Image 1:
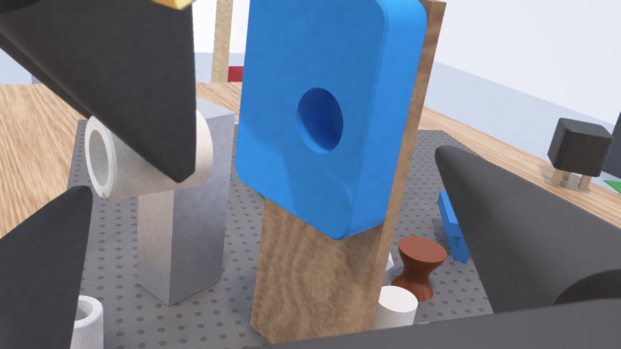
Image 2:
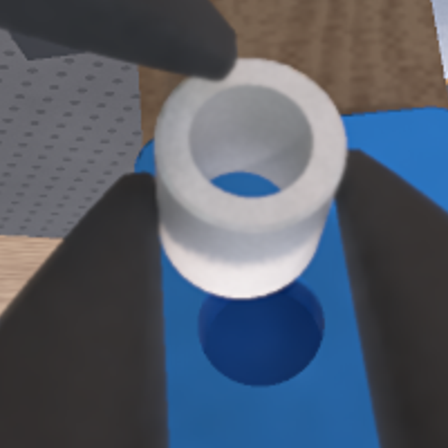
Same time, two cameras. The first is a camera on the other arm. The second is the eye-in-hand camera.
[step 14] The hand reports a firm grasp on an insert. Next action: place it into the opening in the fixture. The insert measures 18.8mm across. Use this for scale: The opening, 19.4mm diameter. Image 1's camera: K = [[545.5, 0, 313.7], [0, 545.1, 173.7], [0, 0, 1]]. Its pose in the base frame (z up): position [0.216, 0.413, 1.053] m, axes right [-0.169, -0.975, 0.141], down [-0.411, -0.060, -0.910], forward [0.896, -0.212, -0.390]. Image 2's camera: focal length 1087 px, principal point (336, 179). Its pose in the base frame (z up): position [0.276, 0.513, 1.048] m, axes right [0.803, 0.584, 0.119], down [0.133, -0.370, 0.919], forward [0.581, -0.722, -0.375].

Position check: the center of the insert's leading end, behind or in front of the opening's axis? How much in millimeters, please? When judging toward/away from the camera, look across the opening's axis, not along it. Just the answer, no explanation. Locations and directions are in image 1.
0 mm
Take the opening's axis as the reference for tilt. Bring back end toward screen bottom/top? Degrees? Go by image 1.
Toward screen bottom, 3°
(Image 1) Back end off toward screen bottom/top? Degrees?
Toward screen top, 3°
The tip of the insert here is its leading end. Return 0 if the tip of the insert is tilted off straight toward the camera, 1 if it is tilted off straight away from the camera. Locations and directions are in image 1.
0
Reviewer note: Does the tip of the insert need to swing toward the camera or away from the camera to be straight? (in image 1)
The tip needs to swing 5° away from the camera.
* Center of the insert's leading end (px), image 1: (193, 146)
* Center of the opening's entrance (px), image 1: (318, 120)
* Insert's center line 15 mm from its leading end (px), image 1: (132, 154)
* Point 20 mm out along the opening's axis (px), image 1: (266, 129)
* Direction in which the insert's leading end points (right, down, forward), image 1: [0.77, -0.14, 0.62]
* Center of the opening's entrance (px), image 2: (261, 323)
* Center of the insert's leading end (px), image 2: (240, 219)
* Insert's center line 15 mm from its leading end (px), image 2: (247, 169)
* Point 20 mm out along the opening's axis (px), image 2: (256, 285)
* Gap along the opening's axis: 43 mm
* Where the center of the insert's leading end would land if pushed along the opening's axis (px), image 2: (253, 317)
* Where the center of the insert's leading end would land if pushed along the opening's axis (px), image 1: (320, 125)
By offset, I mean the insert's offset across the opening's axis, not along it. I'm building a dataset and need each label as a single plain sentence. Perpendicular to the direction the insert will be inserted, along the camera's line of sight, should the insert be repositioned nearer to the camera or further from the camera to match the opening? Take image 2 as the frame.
It should be repositioned nearer to the camera.
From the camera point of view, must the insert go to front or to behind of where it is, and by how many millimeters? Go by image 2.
To front, 1 mm
